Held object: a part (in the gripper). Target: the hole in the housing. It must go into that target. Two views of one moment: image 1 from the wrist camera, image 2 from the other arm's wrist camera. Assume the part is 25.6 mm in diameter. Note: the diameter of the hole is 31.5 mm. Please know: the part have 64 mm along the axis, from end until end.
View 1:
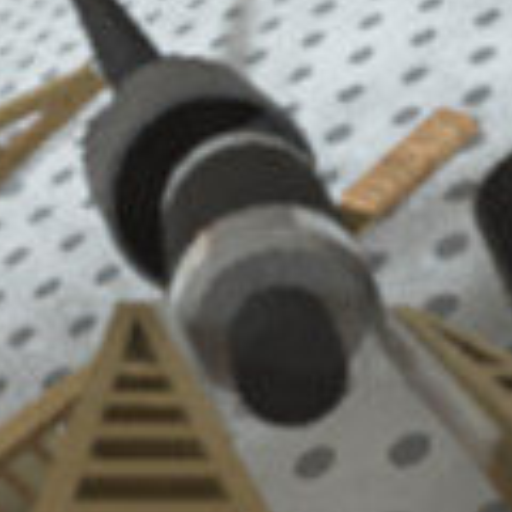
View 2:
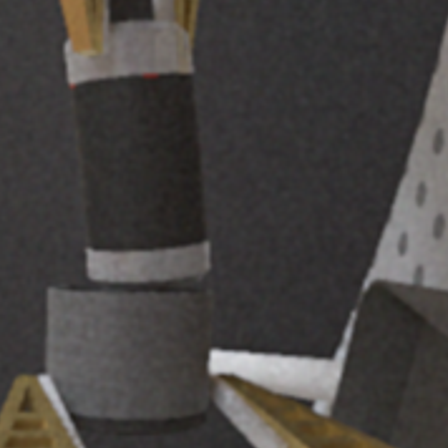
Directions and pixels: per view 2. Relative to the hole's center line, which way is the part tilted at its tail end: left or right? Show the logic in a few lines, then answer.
Leading end at (150, 279)
50 mm back along its center line: (126, 40)
If it were straight, that would be at (147, 45)
The difference has a component of 20.1 px left
At about 4.73 px/mm, that's 20.1 / 4.73 = 4.2 mm
Its tail end leans asin(4.2 / 50) = 5° that way, so its leading end points right
Answer: left

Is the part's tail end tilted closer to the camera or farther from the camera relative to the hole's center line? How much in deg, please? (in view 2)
8° closer

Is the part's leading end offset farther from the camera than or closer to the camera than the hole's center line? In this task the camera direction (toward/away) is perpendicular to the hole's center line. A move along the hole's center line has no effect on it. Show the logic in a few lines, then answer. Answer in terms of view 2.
View 2: leading end at (150, 279), hole at (130, 289)
View 1: leading end at (245, 211), hole at (213, 194)
Let g be the gap along the axis, d the offset away from view 2's camera, and s the offset to the right in view 2
s ≈ 4.1 mm
In view 2 it looks 2.0 mm out along the axis: 1.0 g + 0.05 d = 2.0
In view 1 it looks 2.3 mm across the axis (right is positive): 0.98 d - 0.22 s = 2.3
Solving: g = 1.8 mm, d = 3.3 mm
Answer: farther
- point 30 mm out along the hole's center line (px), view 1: (262, 258)
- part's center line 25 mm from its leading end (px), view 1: (260, 262)
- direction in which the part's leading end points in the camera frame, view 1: [0.15, -0.26, 0.95]
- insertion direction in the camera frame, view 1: [-0.02, -0.28, 0.96]
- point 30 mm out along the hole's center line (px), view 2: (130, 144)
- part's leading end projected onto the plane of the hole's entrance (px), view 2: (149, 288)
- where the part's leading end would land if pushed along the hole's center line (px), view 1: (242, 207)

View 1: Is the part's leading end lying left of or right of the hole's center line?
right

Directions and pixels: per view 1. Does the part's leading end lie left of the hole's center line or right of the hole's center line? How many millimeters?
4.8 mm right
